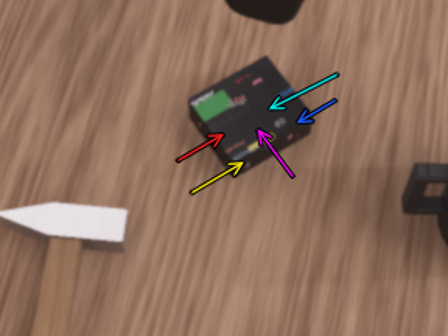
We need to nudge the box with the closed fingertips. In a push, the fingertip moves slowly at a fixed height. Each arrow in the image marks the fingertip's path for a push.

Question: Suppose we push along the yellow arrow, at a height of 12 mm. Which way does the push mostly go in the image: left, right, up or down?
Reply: right

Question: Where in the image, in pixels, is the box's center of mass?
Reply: (250, 116)

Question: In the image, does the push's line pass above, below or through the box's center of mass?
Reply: Below it

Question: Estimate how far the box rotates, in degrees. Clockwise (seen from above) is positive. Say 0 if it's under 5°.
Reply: -19
